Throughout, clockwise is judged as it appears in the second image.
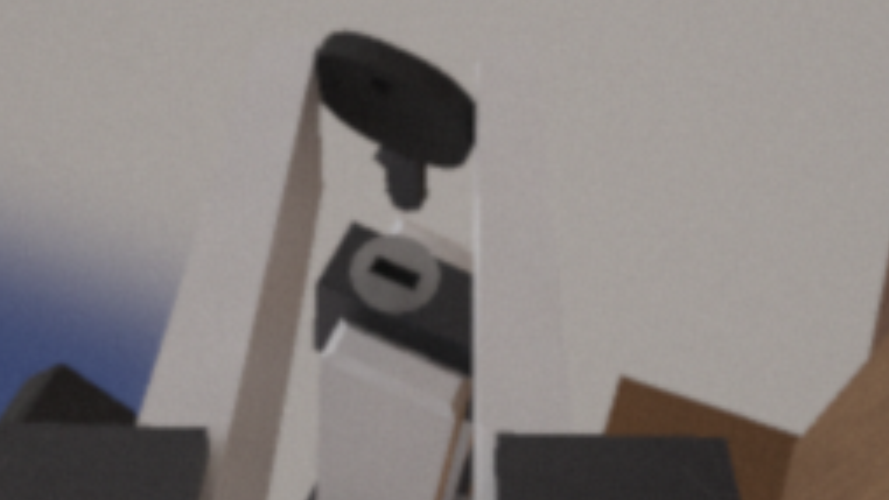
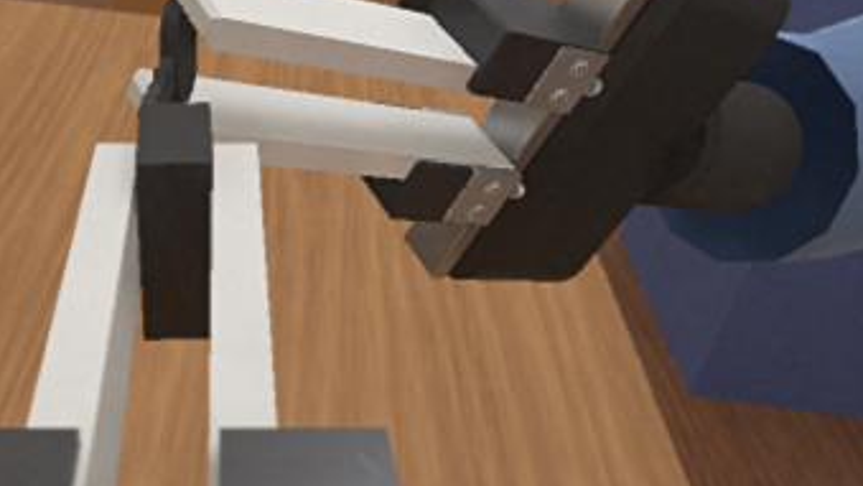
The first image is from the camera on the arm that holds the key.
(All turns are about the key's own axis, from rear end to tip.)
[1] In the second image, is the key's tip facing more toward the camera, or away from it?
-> Toward
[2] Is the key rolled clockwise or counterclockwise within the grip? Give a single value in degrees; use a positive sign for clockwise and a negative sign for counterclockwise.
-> -26
